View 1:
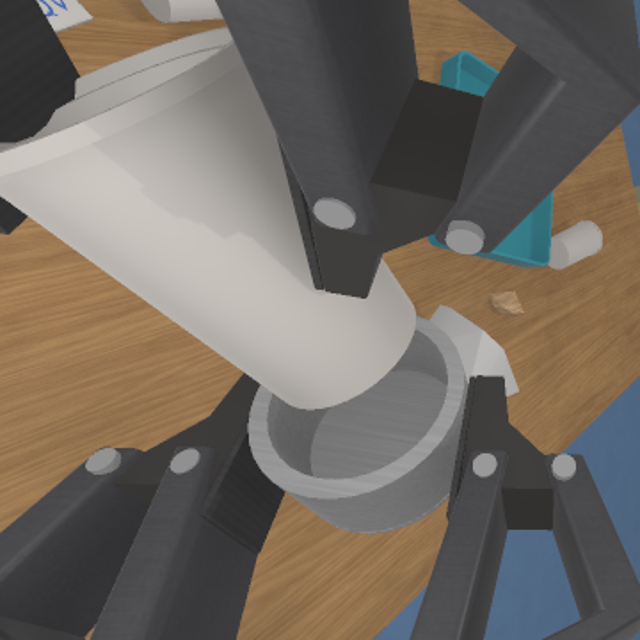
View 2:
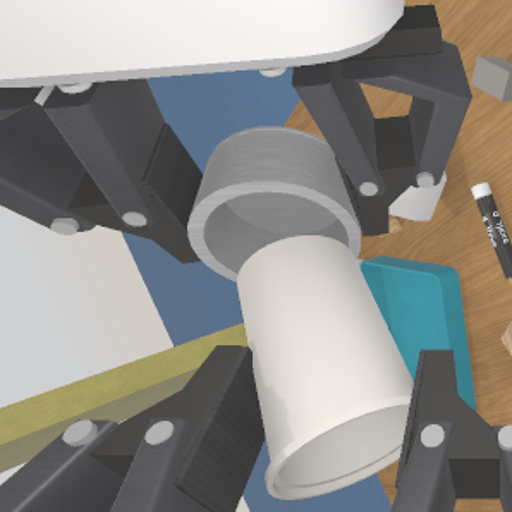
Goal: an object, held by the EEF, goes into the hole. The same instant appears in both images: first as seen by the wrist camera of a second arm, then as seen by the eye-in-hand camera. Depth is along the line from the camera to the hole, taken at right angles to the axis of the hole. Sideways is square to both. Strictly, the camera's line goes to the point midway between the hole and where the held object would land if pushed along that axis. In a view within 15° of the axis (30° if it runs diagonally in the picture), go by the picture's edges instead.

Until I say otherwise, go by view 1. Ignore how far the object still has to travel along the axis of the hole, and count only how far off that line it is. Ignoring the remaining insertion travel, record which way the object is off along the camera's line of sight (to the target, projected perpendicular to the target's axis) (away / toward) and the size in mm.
Away, 7.9 mm

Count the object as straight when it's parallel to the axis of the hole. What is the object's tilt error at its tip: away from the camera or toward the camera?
The tip is off by 13° toward the camera.

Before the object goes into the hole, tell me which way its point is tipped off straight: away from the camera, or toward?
Toward

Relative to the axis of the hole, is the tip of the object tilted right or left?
right
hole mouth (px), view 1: [360, 391]
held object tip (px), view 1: [347, 343]
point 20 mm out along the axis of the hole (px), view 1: [326, 337]
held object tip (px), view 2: [300, 275]
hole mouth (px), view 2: [280, 242]
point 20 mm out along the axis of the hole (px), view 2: [273, 297]
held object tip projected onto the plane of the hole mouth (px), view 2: [301, 258]
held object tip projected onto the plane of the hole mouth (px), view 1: [356, 359]
